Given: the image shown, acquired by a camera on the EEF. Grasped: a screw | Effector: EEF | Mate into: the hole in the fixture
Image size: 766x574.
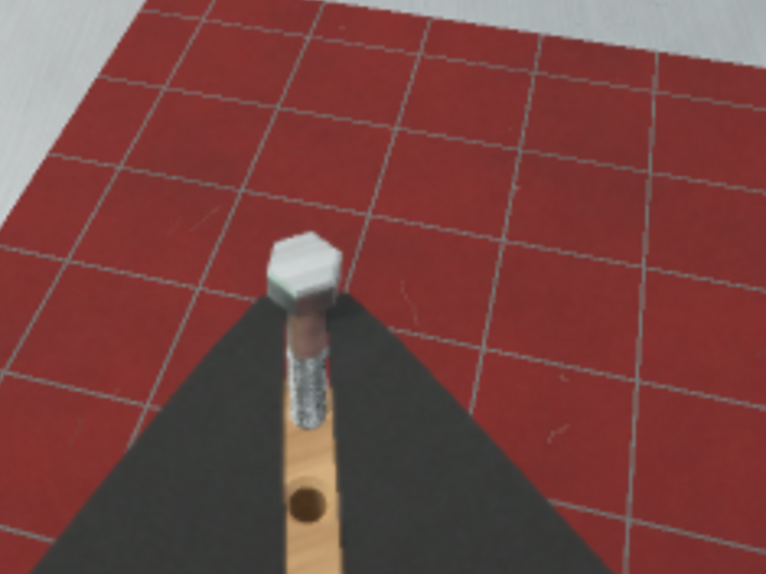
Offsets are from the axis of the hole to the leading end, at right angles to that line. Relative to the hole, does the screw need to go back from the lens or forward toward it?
Forward toward the lens, 2.3 mm.
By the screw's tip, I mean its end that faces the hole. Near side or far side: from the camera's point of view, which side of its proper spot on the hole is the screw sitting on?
Far side
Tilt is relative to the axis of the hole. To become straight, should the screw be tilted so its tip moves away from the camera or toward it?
It should be tilted so its tip moves toward the camera.
